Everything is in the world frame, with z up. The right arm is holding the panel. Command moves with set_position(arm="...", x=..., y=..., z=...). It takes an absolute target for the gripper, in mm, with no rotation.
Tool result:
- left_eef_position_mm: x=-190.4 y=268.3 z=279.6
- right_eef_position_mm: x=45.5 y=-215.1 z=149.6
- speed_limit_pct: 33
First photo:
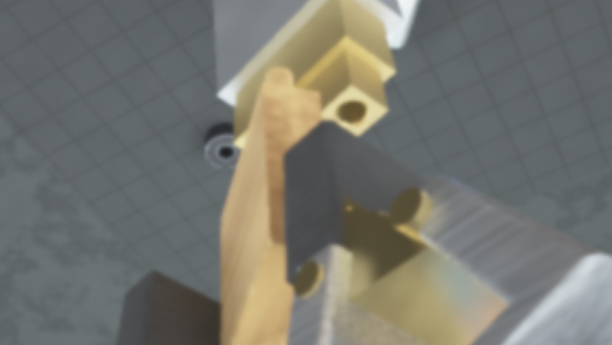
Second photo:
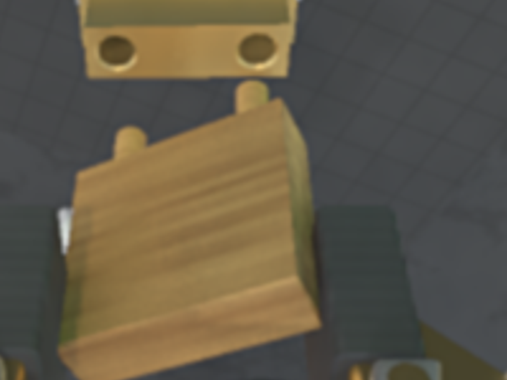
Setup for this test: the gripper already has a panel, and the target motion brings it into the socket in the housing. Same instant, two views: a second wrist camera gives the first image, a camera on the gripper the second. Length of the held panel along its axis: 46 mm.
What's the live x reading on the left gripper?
-190.4 mm
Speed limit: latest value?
33%
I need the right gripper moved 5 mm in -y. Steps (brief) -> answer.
Now at x=45.5 y=-215.1 z=149.6
Move by x=0.0 y=-5.0 z=0.0
x: 45.5 + 0.0 = 45.5
y: -215.1 - 5.0 = -220.1
z: 149.6 + 0.0 = 149.6
Final answer: set_position(arm="right", x=45.5, y=-220.1, z=149.6)
